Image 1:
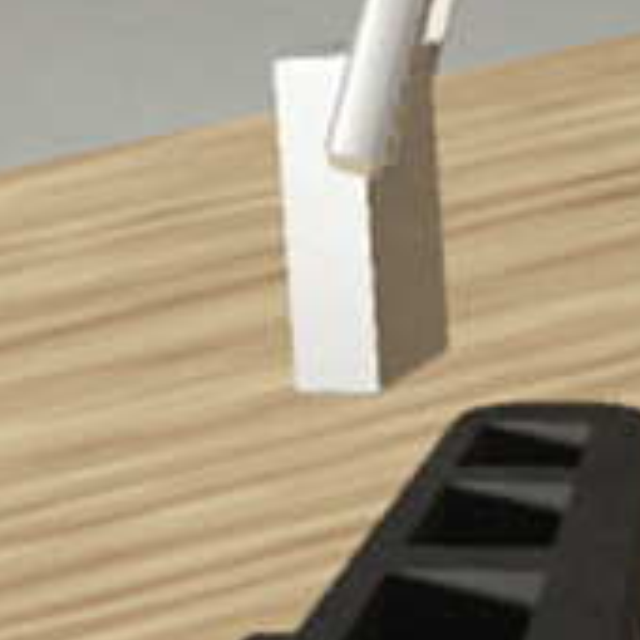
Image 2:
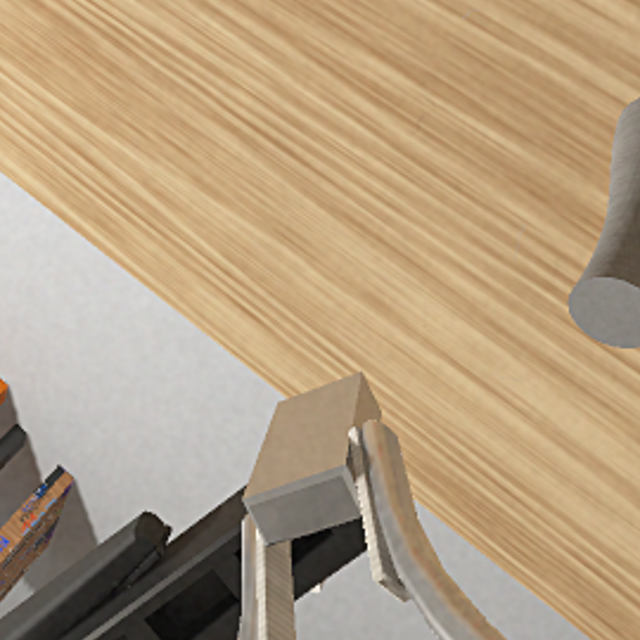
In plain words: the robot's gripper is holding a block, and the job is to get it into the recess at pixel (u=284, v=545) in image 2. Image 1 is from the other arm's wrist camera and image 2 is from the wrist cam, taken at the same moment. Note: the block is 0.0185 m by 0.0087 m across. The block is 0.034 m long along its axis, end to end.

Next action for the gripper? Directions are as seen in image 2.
Swing the block's tail end 5° right and 2° closer to the camera, pivoting on its leading end. Twist it 14° counterclockwise, as seen from its tail end. Shift the block 6.1 mm left and 31.9 mm farther from the camera. Then slide it straight in.

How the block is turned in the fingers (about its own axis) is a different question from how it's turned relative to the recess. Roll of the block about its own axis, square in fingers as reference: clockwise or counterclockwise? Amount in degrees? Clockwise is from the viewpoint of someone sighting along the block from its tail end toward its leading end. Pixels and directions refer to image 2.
17° clockwise
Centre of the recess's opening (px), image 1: (527, 443)
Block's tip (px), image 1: (376, 376)
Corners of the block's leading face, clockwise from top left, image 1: (310, 396), (379, 356), (438, 358), (373, 398)
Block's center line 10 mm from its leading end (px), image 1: (370, 278)
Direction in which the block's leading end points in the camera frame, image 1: [0.07, 1.00, -0.02]
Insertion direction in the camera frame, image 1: [0.02, 0.99, -0.10]
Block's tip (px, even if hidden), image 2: (329, 404)
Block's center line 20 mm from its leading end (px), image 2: (316, 460)
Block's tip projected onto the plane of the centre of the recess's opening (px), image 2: (329, 401)
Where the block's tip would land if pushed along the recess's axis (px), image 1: (376, 390)

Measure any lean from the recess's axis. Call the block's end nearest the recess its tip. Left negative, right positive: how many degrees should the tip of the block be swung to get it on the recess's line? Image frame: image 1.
-3°

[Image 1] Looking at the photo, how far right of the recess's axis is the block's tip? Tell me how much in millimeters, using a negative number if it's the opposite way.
-13.9

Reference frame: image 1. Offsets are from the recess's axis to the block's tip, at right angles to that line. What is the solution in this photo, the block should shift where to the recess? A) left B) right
B
